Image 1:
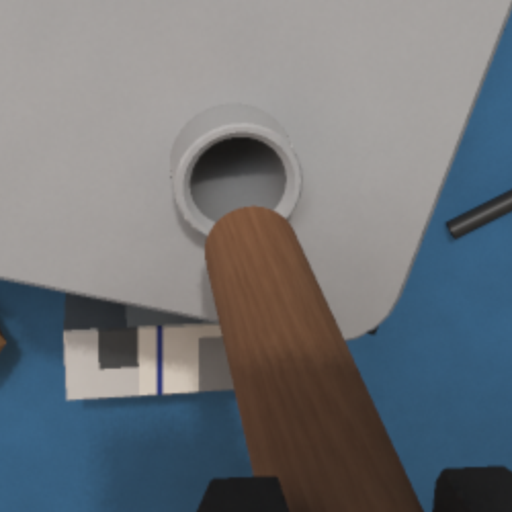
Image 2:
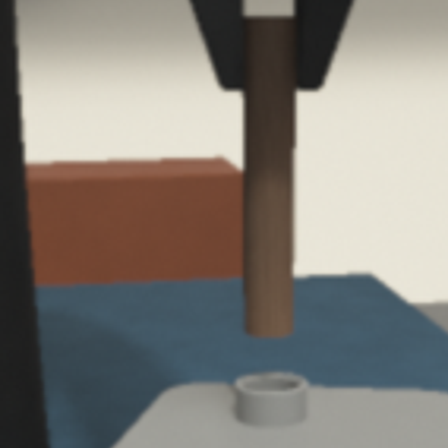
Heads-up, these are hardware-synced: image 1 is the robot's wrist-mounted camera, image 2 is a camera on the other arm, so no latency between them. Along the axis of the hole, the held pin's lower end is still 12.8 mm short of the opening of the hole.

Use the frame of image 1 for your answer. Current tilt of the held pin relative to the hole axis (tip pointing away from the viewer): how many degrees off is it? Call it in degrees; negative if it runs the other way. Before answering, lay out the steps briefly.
If it were straight, the held pin would be seen about 28° from end-on
It's seen about 25° from end-on
Its rear end leans 28 - 25 = 3° toward the viewer, so its tip points away from the viewer
Final answer: 3
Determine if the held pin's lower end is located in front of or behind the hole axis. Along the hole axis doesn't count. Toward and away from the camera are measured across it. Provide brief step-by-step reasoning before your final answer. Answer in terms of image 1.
Image 1: tip at [251, 250], hole at [239, 185]
Image 2: tip at [268, 330], hole at [270, 382]
Let g be the gap along the axis, d the offset away from image 1's camera, and s the offset to the right in image 1
s ≈ -1.3 mm
In image 1 it looks 8.9 mm out along the axis: 0.42 g + 0.91 d + 0.01 s = 8.9
In image 2 it looks 13.4 mm out along the axis: 0.96 g + 0.26 d - 0.12 s = 13.4
Solving: g = 12.7 mm, d = 3.9 mm
Final answer: Behind
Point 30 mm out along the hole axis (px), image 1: [273, 285]
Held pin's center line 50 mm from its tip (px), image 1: [328, 477]
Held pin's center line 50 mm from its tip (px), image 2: [269, 130]
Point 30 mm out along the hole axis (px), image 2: [269, 267]
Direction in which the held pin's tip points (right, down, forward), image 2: [0.01, 0.92, 0.40]
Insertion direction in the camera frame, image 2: [0.02, 0.94, 0.35]
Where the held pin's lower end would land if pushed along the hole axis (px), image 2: [269, 377]
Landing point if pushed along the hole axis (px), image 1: [238, 211]
